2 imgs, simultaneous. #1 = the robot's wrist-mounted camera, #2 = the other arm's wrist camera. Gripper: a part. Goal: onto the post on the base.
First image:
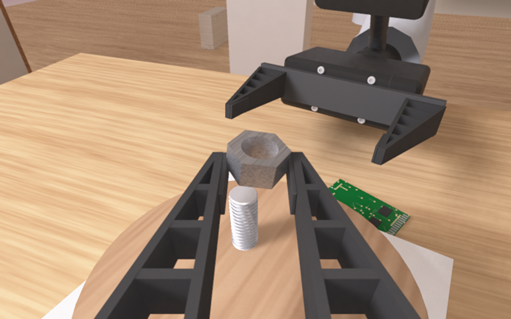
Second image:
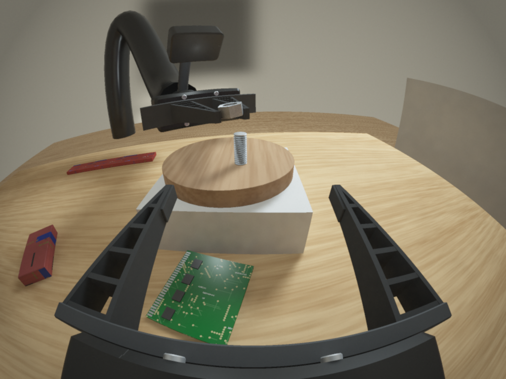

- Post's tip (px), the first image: (243, 193)
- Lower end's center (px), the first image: (255, 169)
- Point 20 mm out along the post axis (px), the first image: (241, 143)
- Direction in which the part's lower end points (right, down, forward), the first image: [-0.13, 0.77, 0.62]
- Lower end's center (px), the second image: (231, 115)
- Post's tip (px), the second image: (240, 133)
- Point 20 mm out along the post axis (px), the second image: (239, 106)
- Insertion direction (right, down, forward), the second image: [0.00, 0.85, 0.52]
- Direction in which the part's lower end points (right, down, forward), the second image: [0.13, 0.83, 0.54]
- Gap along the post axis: 13.2 mm
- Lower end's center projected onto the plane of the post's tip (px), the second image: (232, 133)
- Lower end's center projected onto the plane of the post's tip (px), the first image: (256, 201)
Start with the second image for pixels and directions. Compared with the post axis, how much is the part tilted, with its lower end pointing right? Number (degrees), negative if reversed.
8.0
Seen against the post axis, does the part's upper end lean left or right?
Left
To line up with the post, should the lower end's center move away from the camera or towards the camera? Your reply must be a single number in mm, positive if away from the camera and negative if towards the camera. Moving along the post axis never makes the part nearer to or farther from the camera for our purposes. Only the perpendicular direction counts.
-1.6
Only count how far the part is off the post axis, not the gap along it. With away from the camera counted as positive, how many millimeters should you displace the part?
-1.6 mm
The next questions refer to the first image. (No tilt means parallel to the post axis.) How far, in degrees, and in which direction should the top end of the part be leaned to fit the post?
7.5° to the left
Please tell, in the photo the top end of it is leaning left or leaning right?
right
